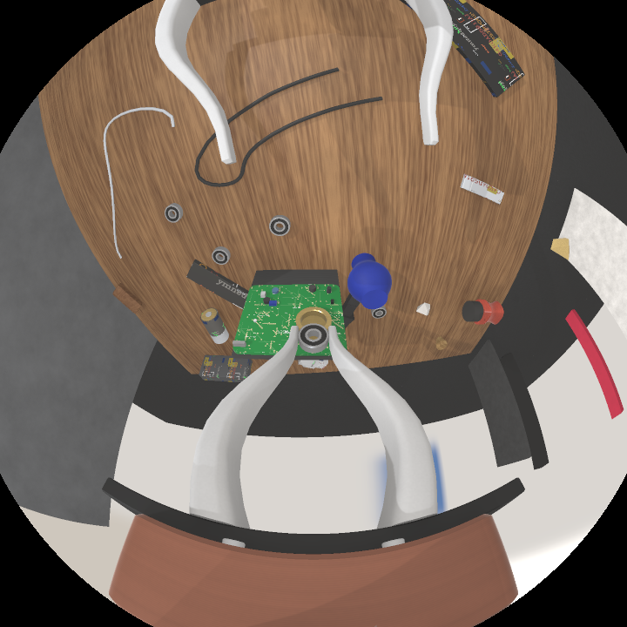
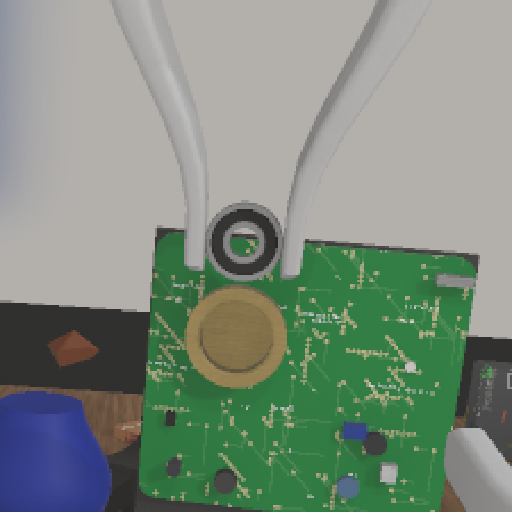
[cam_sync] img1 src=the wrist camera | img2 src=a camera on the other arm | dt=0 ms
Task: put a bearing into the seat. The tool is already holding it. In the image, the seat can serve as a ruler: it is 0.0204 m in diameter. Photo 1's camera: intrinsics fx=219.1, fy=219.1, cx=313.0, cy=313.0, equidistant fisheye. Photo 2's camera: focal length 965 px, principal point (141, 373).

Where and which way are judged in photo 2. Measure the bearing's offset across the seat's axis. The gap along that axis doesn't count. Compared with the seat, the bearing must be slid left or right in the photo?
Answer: Left
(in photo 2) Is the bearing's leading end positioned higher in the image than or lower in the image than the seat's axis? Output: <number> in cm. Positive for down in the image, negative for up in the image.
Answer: -2.84
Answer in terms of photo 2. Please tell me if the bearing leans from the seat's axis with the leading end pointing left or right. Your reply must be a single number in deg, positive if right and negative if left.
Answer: 0
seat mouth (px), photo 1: (313, 319)
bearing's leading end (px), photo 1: (313, 340)
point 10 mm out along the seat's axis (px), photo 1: (313, 310)
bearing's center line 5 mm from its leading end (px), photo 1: (313, 336)
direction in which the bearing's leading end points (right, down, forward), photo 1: [0.00, 0.69, 0.73]
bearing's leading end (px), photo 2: (244, 240)
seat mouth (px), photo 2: (235, 338)
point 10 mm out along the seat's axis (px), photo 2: (234, 345)
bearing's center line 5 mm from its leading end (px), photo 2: (244, 242)
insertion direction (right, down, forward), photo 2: [0.14, -0.22, 0.97]
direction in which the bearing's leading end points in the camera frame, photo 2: [0.14, -0.22, 0.97]
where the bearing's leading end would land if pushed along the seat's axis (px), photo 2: (246, 236)
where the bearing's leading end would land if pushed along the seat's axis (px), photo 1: (313, 349)
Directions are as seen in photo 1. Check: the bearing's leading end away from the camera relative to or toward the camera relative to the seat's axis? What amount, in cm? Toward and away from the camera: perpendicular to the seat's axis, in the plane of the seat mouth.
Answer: toward, 2.85 cm
